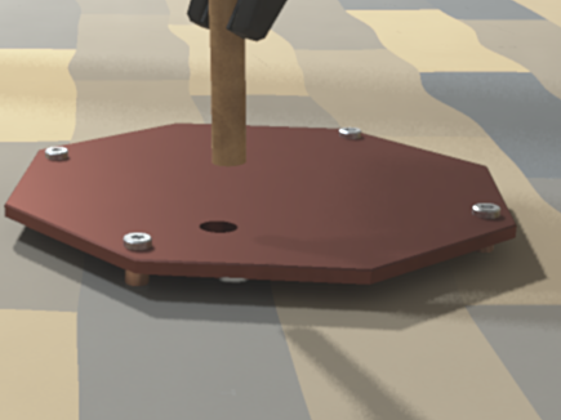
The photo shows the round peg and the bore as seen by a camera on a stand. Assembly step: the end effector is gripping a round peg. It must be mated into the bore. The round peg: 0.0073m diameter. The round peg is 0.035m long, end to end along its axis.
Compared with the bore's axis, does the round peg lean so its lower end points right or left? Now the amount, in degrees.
3.2° right

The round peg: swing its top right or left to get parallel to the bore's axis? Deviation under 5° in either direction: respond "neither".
neither
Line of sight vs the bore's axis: 71.8°
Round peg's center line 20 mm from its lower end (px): [228, 66]
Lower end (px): [229, 161]

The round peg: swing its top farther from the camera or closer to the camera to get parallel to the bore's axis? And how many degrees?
0.5° farther
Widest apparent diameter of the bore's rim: 39 px
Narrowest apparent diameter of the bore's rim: 12 px
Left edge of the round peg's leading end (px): [212, 162]
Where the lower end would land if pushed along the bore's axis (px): [226, 233]
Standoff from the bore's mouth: 1.59 cm

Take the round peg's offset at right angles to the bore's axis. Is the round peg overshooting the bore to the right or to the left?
right

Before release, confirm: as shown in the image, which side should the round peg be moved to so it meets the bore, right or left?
Left

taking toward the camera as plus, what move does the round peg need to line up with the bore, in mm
-4.4 mm

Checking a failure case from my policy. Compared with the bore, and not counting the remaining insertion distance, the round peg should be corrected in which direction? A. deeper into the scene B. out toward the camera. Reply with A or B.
A
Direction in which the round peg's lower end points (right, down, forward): [0.05, 0.90, 0.42]
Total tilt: 3.2°
